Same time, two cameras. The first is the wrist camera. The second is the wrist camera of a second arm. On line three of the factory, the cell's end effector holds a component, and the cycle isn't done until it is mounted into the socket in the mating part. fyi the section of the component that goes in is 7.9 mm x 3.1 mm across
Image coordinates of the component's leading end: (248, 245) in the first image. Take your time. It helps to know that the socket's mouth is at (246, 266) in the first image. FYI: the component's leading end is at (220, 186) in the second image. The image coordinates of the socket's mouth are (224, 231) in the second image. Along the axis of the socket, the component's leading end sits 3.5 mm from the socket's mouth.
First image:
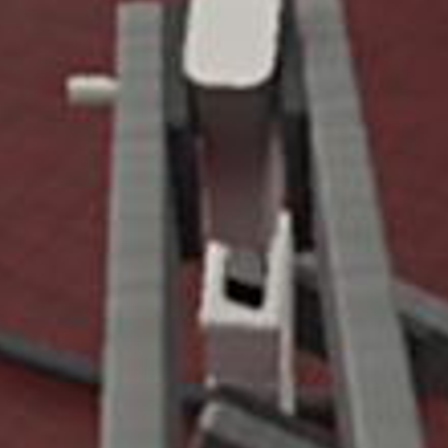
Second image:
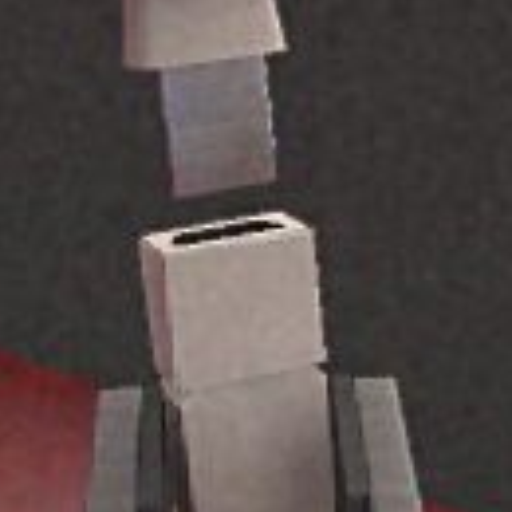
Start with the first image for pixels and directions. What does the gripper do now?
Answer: It's lined up and straight, so push it straight in.
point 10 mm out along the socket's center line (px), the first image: (242, 205)
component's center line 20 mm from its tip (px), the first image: (239, 110)
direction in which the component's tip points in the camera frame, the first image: [0.02, 0.61, 0.79]
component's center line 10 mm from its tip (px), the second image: (203, 46)
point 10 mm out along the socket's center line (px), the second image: (208, 95)
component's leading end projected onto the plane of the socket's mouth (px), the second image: (225, 232)
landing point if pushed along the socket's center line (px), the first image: (250, 266)
